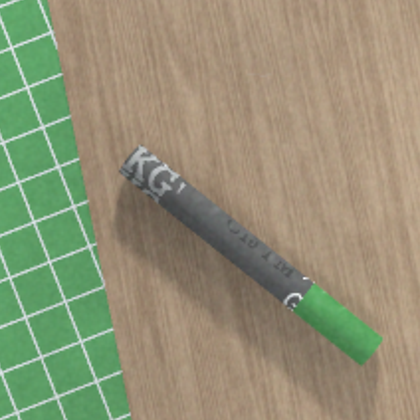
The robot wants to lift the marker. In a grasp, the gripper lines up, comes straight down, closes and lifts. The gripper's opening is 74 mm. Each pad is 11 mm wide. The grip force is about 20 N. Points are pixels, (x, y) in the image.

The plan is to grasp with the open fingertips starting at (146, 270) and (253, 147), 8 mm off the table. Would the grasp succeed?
Yes.
